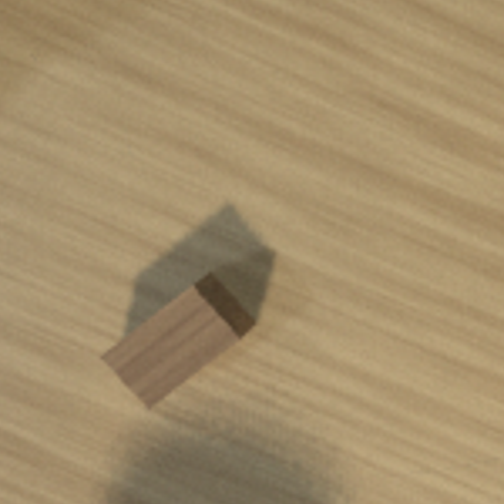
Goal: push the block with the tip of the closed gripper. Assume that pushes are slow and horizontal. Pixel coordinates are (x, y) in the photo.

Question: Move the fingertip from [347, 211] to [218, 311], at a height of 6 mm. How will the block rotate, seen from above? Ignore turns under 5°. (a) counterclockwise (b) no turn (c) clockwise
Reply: b

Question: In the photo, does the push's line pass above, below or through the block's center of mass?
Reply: Through it

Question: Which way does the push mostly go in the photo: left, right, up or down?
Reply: left
